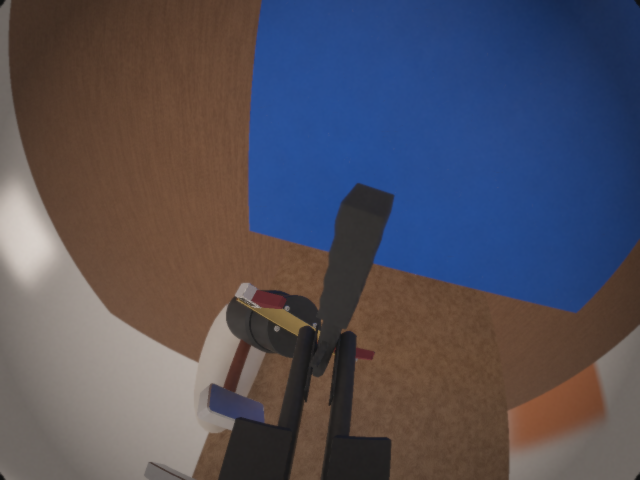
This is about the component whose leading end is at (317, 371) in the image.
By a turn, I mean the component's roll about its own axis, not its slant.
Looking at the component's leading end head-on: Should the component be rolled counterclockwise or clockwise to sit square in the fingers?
clockwise
